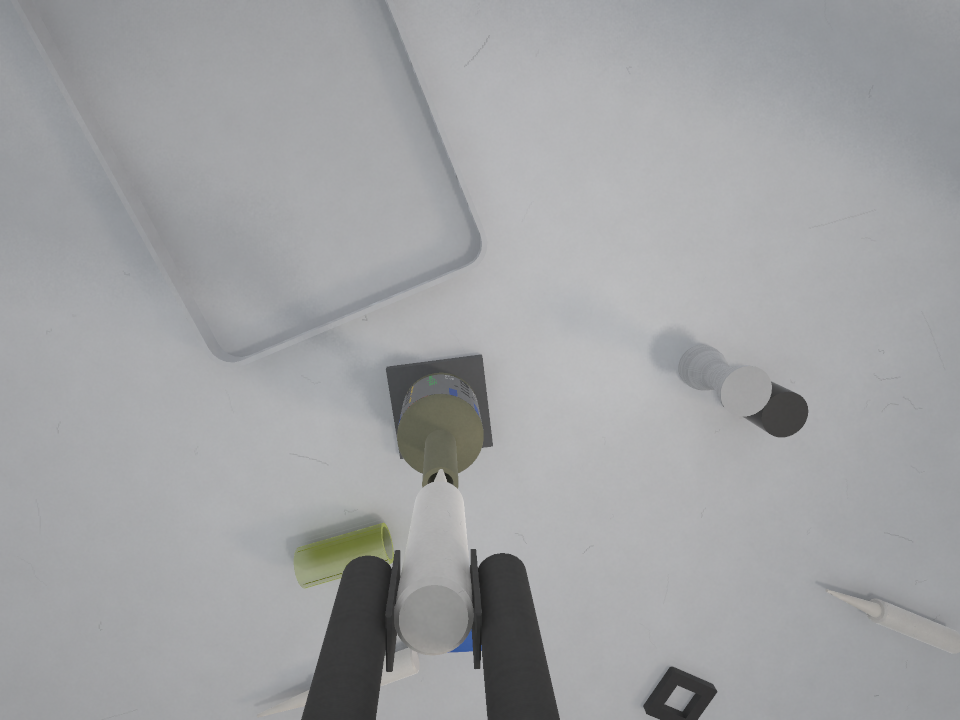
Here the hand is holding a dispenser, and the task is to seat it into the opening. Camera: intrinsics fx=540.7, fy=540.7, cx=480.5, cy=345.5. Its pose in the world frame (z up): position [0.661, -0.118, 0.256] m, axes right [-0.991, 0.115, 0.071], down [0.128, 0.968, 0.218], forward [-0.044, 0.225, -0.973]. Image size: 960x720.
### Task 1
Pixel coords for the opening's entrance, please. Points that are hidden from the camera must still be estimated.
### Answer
[440, 484]

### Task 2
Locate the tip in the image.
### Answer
[441, 471]

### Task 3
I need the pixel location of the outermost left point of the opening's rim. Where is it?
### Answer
[427, 484]

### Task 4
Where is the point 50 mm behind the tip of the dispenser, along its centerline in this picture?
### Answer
[438, 522]

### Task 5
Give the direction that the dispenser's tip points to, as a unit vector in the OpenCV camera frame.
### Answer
[-0.06, -0.03, 1.00]

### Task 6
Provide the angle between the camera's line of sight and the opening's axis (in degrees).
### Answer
27°

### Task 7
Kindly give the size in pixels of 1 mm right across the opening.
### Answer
2.7

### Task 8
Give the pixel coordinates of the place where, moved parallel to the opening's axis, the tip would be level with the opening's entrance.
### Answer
[441, 462]

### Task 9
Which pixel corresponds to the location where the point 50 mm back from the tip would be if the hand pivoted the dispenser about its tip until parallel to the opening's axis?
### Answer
[440, 556]

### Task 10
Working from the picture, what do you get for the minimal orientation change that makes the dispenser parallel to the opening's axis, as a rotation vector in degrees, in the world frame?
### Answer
[-11, 1, 0]

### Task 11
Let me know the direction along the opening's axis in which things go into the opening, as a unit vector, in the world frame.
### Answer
[0.00, 0.00, -1.00]

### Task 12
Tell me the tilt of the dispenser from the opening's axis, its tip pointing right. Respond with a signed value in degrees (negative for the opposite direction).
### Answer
1

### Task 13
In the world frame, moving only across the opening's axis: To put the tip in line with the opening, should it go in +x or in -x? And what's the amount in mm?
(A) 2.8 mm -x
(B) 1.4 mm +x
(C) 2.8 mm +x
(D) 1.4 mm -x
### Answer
B

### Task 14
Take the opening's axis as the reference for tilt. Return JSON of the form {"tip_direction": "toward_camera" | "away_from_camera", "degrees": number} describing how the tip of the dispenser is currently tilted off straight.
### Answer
{"tip_direction": "away_from_camera", "degrees": 11}

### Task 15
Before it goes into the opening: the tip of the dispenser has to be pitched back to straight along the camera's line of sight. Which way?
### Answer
Toward the lens

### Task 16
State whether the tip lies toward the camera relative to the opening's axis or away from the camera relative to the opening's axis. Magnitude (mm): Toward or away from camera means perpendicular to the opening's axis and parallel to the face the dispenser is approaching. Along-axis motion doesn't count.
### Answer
toward, 8.7 mm

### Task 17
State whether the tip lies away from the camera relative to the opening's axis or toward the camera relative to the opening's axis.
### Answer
toward

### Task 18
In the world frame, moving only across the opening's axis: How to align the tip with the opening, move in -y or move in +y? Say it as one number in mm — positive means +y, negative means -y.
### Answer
8.6

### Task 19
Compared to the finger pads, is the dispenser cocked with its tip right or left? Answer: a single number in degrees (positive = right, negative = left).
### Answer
0

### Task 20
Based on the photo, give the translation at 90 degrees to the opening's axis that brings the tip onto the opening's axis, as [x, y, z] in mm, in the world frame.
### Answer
[1.4, 8.6, 0.0]
